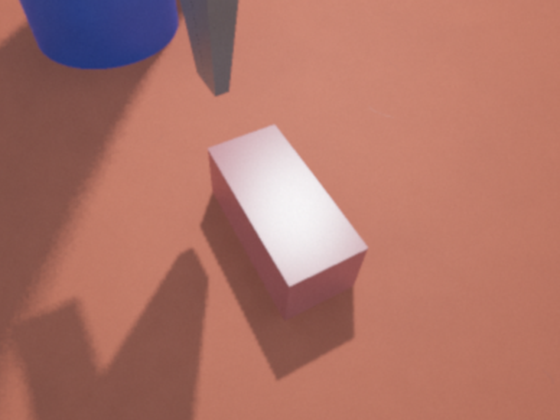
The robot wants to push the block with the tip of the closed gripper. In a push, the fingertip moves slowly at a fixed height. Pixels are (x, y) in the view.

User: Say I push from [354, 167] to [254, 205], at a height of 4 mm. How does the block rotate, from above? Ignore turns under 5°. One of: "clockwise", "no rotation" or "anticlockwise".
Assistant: anticlockwise
